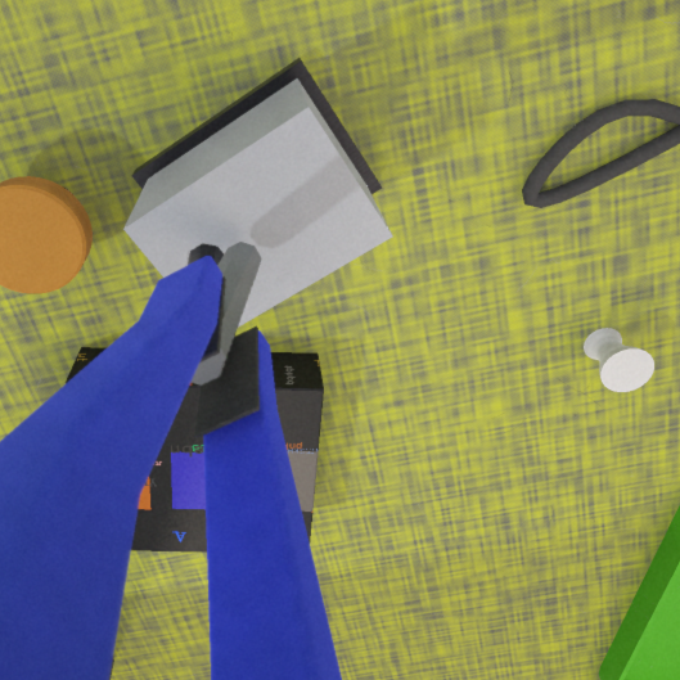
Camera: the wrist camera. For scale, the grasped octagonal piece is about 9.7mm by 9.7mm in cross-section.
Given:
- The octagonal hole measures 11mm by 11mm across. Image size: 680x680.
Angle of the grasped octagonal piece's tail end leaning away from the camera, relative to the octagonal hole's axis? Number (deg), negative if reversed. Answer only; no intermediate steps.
-9

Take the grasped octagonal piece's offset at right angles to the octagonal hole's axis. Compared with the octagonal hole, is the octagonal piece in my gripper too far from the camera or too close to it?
It's too close to the camera.

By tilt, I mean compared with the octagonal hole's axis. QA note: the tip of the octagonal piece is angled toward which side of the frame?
Right

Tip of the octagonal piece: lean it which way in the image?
Left
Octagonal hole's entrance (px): (206, 262)
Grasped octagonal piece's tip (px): (242, 259)
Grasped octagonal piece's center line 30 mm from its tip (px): (225, 297)
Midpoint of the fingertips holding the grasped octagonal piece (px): (215, 315)
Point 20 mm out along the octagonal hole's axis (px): (201, 296)

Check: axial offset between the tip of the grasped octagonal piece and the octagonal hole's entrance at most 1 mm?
No
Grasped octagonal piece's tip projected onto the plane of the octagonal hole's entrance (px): (243, 245)
